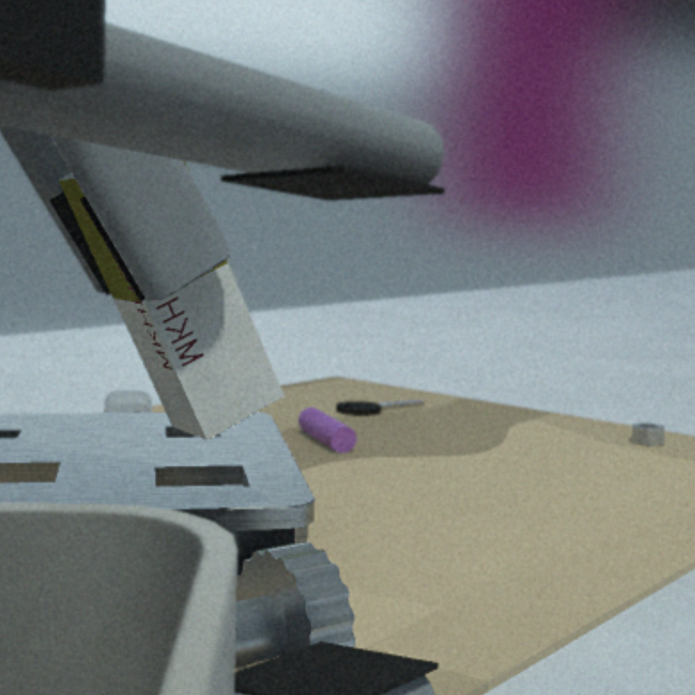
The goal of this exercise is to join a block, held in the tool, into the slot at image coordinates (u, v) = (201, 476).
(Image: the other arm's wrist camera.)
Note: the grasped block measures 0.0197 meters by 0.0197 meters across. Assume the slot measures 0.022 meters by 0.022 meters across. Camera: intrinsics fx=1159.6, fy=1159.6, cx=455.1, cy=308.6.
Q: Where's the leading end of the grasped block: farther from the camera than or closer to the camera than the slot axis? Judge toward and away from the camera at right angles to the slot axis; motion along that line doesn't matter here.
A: closer
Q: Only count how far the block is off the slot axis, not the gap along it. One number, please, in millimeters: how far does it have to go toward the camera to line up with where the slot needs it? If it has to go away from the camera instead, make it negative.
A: -29.9 mm
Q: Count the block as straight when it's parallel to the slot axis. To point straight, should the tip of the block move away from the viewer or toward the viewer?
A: toward
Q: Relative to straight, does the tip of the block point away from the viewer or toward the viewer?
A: away
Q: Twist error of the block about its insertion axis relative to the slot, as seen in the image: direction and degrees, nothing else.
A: counterclockwise 20°
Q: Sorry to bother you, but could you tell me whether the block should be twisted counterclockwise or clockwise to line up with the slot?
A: Clockwise
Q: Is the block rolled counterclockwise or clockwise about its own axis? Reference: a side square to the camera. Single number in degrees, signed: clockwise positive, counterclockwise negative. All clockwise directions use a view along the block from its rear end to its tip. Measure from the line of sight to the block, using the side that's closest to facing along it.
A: -18
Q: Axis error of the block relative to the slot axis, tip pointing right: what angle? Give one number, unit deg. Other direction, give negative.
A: 23
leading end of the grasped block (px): [227, 411]
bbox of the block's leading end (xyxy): [172, 385, 284, 441]
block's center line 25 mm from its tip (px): [182, 310]
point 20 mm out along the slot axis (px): [202, 396]
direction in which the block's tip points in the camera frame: [0.33, 0.90, 0.30]
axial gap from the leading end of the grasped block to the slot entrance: 0.0222 m
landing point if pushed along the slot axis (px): [225, 510]
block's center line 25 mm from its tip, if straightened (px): [230, 299]
